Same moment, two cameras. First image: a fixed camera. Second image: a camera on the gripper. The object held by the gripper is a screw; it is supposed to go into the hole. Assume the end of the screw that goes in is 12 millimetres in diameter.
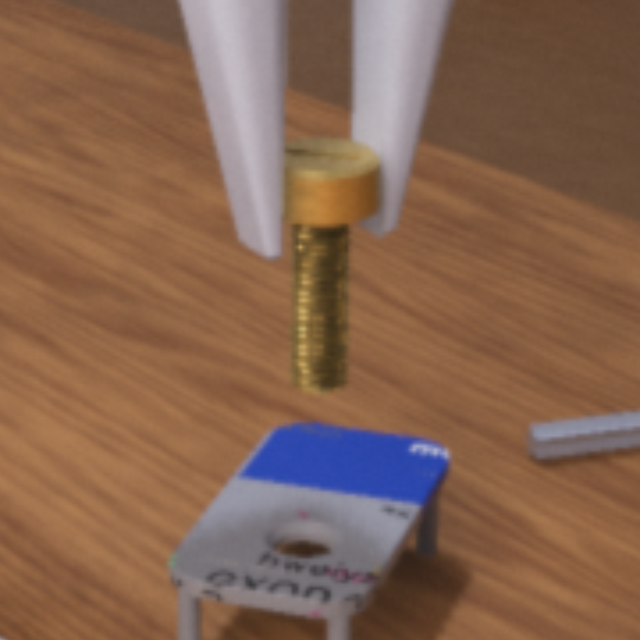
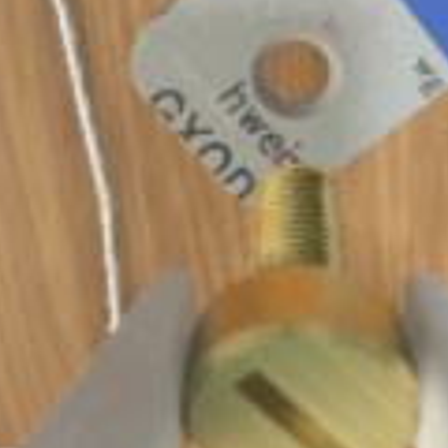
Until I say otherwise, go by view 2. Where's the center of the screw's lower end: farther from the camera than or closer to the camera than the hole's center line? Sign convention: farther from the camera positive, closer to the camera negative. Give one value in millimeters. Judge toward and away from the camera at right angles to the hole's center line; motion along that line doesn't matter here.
5.9
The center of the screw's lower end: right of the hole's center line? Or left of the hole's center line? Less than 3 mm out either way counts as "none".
none
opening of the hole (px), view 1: x=303, y=539
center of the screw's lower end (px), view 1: x=319, y=383
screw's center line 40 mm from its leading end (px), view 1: x=321, y=197
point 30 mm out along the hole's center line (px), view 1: x=304, y=411
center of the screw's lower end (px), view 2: x=296, y=198
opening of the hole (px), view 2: x=296, y=76
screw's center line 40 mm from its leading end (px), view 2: x=299, y=370
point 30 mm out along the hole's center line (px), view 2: x=298, y=137
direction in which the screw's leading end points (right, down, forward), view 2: [-0.01, -0.30, 0.95]
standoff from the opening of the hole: 38.8 mm
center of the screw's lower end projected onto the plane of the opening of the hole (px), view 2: x=294, y=106
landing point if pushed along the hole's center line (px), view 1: x=317, y=550
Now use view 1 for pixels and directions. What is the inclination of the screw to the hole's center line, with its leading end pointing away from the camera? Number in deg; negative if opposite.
0.0
